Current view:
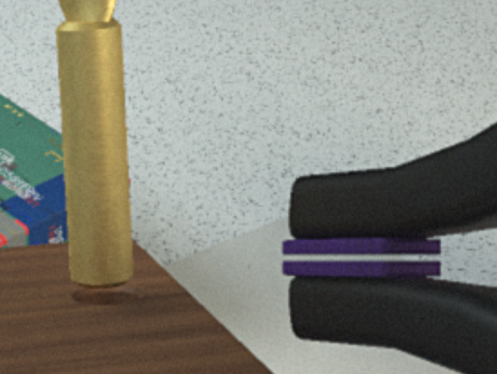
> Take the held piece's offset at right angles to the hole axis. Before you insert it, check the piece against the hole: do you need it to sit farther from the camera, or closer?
Farther
